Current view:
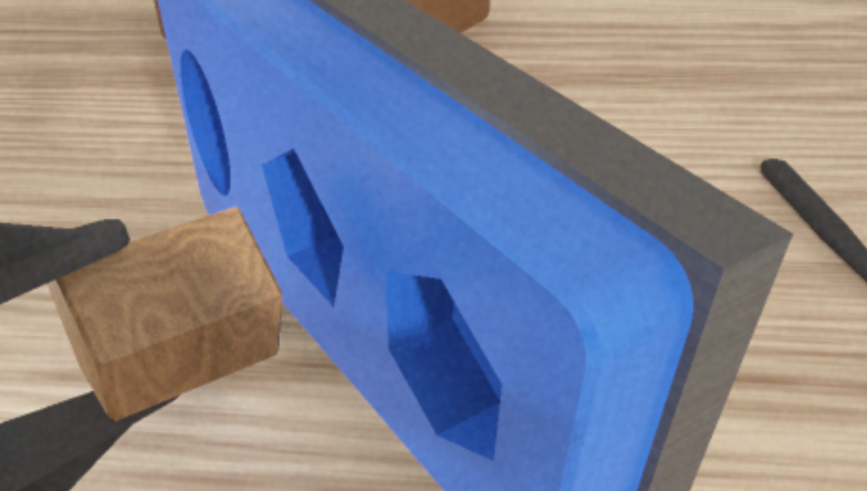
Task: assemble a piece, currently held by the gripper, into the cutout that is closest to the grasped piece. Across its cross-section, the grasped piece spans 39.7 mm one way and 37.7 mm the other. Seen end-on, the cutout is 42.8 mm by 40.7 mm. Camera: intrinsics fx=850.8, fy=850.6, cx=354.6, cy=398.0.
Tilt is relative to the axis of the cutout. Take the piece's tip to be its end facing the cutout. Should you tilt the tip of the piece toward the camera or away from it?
toward
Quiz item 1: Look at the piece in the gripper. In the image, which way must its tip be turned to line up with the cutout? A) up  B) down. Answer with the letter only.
A
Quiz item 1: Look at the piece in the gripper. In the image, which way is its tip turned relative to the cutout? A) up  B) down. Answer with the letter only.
B
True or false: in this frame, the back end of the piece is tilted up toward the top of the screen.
True
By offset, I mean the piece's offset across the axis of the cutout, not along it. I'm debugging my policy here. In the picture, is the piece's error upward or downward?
Downward
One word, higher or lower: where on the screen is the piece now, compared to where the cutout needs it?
lower
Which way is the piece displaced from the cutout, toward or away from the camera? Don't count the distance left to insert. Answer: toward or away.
away
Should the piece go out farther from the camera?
No
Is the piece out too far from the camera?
Yes
